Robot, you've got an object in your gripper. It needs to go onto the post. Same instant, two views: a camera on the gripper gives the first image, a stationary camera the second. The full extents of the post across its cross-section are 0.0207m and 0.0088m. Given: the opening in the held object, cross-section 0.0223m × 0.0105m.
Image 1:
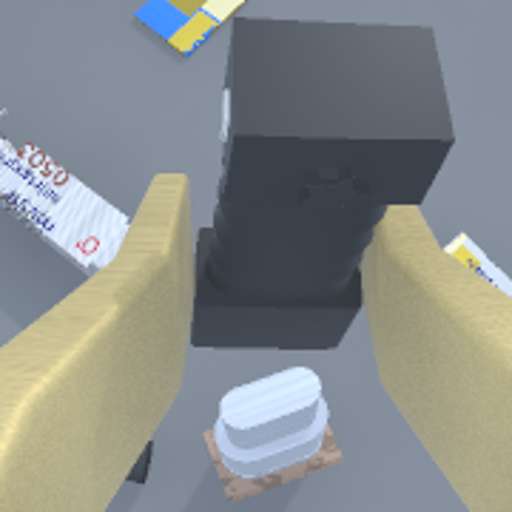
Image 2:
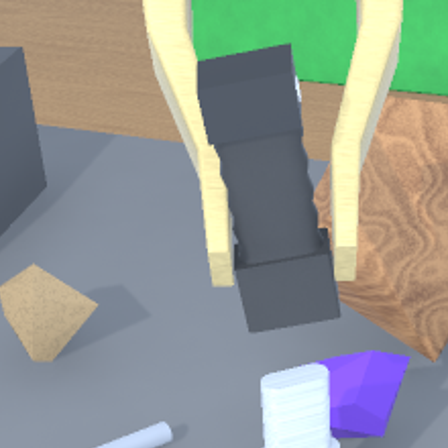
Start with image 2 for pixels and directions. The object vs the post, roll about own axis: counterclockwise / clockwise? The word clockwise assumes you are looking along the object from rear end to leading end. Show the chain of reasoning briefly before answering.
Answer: Across its leading end, its midline runs from (248, 320) to (340, 304)
Matched to the post, that would run from (251, 328) to (336, 296)
So it's rolled about 20° clockwise
Answer: clockwise
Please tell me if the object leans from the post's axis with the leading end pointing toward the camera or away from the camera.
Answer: away
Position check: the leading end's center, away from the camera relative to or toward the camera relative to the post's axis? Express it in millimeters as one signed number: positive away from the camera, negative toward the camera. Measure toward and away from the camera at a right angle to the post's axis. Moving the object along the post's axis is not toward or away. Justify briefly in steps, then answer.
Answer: Image 2: leading end at (294, 312), post at (294, 376)
Image 1: leading end at (264, 313), post at (270, 397)
Let g be the gap along the axis, d the offset away from image 2's camera, and s the offset to the right in image 2
s ≈ 0.7 mm
In image 2 it looks 17.1 mm out along the axis: 0.85 g + 0.52 d = 17.1
In image 1 it looks 15.3 mm out along the axis: 0.23 g - 0.97 d + 0.01 s = 15.3
Solving: g = 26.0 mm, d = -9.6 mm
Answer: -9.6
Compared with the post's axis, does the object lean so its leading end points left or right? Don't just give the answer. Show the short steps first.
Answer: Leading end at (294, 312)
50 mm back along its center line: (259, 142)
If it were straight, that would be at (286, 135)
The difference has a component of 27.1 px left
At about 3.95 px/mm, that's 27.1 / 3.95 = 6.9 mm
Its rear end leans asin(6.9 / 50) = 8° that way, so its leading end points right
Answer: right
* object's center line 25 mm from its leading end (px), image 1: (284, 254)
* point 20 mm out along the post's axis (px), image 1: (269, 373)
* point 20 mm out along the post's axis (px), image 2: (291, 314)
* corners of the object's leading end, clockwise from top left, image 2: (248, 307), (338, 291), (341, 318), (248, 334)
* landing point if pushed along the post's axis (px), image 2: (298, 394)
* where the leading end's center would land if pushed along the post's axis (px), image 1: (266, 353)
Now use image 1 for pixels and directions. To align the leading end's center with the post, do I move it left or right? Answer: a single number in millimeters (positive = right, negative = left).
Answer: 0.7
